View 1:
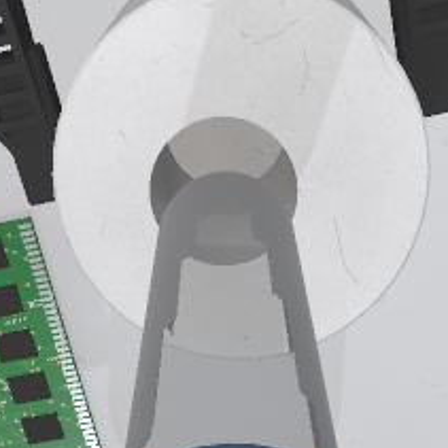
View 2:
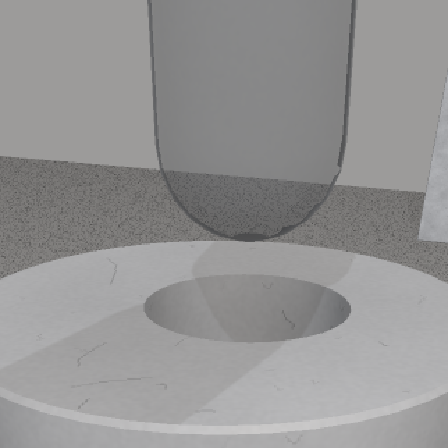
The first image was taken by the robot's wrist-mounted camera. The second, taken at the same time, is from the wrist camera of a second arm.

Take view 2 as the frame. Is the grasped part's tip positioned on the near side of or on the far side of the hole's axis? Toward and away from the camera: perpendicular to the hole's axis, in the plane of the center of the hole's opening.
Far side
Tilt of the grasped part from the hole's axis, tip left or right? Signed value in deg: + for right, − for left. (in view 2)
+1
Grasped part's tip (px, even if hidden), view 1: (225, 223)
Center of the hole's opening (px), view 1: (223, 193)
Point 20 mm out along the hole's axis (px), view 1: (222, 225)
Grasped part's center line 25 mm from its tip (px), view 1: (226, 269)
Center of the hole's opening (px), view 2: (246, 304)
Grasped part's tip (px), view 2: (249, 237)
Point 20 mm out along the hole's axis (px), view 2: (250, 127)
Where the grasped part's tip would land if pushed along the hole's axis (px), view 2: (248, 296)
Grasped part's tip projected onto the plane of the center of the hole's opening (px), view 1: (226, 211)
